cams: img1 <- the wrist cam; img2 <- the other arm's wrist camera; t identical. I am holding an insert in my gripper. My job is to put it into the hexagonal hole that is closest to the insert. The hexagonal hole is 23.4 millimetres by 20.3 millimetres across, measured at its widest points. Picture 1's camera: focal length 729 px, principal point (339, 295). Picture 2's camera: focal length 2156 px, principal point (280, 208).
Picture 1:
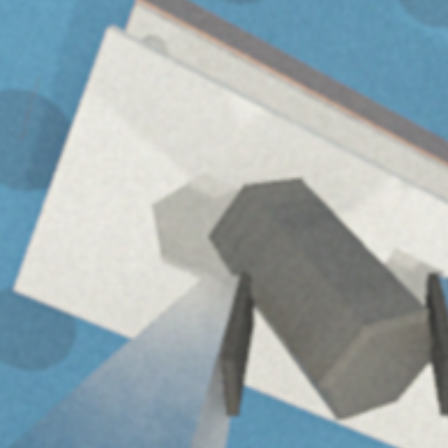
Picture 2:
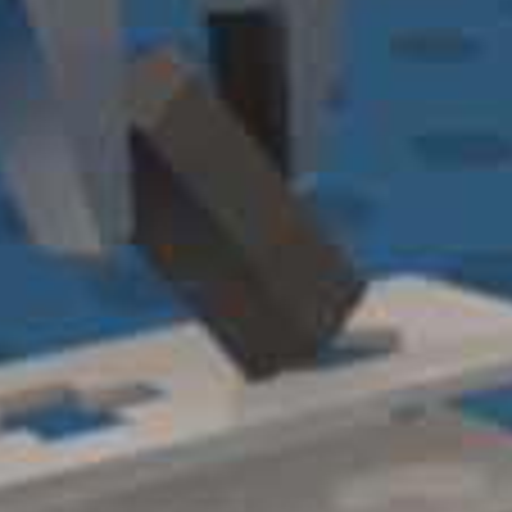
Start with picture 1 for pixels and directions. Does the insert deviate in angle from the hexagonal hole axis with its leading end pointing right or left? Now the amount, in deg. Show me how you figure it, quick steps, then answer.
Leading end at (262, 224)
30 mm back along its center line: (355, 335)
If it were straight, that would be at (242, 323)
The difference has a component of 116.1 px right
At about 7.01 px/mm, that's 116.1 / 7.01 = 16.6 mm
Its tail end leans asin(16.6 / 30) = 34° that way, so its leading end points left
Final answer: Left, 34°
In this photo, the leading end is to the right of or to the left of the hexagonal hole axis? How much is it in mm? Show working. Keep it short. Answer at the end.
Leading end at (262, 224), hexagonal hole at (212, 232)
Gap along the axis ≈ 5.9 mm
Pushed straight in, it lands at (265, 209)
Its miss has a component of 45.5 px right
Scale that way ≈ 5.62 px/mm
Offset = 45.5 / 5.62 = 8.1 mm
Final answer: Right, 8.1 mm
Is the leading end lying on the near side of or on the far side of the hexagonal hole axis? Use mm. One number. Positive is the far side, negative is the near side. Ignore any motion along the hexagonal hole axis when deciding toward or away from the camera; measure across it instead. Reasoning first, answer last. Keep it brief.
Picture 1: leading end at (262, 224), hexagonal hole at (212, 232)
Picture 2: leading end at (301, 325), hexagonal hole at (323, 348)
Let g be the gap along the axis, d the offset away from picture 1's camera, and s the offset to the right in picture 1
s ≈ 8.1 mm
In picture 1 it looks -4.1 mm out along the axis: 0.48 g + 0.87 d - 0.05 s = -4.1
In picture 2 it looks 3.2 mm out along the axis: 0.97 g + 0.19 d - 0.14 s = 3.2
Solving: g = 5.9 mm, d = -7.5 mm
Final answer: -7.5
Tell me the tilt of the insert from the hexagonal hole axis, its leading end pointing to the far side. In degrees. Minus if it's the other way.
-2
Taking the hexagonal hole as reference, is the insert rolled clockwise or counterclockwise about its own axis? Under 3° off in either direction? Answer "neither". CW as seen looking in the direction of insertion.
Counterclockwise
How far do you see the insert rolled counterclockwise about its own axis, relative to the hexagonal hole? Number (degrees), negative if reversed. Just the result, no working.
18
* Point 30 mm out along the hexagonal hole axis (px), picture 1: (181, 327)
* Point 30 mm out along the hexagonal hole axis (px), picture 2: (294, 117)
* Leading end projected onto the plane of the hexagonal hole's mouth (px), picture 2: (307, 371)
